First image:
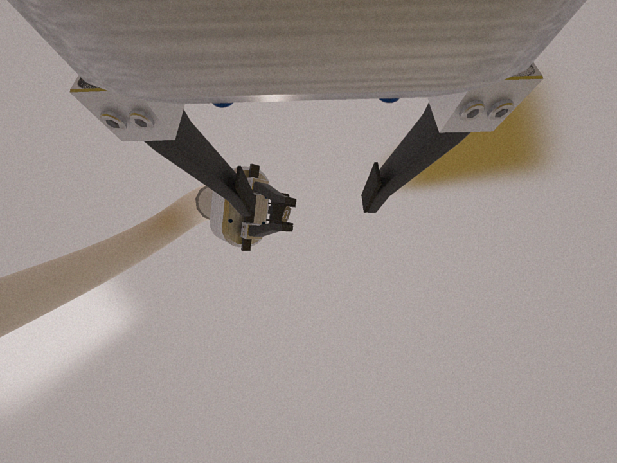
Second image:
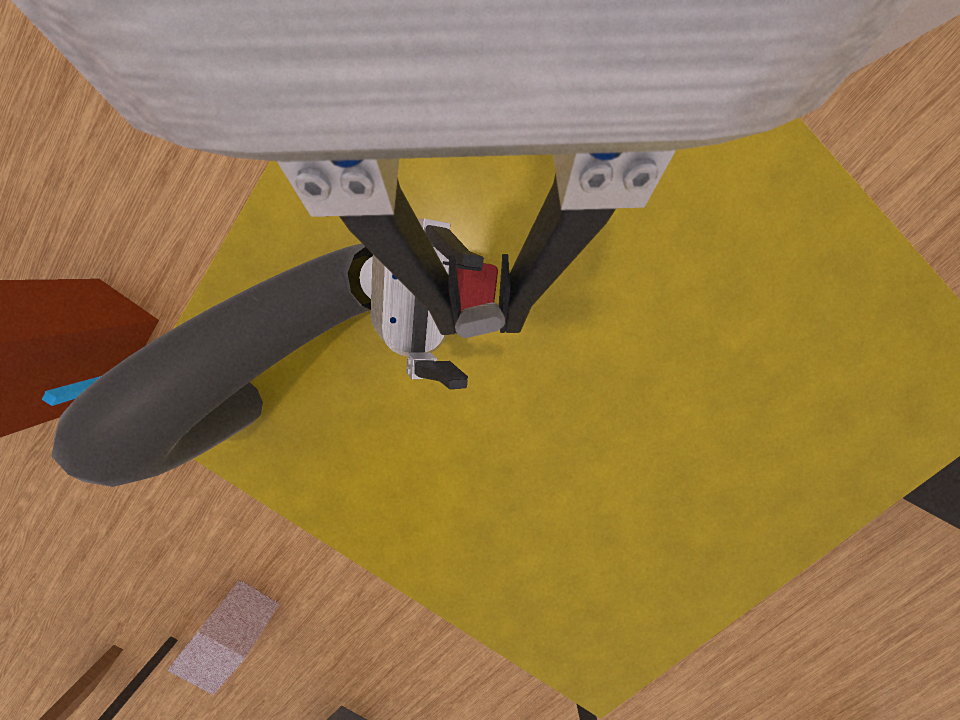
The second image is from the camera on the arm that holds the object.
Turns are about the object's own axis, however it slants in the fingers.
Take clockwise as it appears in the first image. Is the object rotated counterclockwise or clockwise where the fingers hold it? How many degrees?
Clockwise, 11.3 degrees
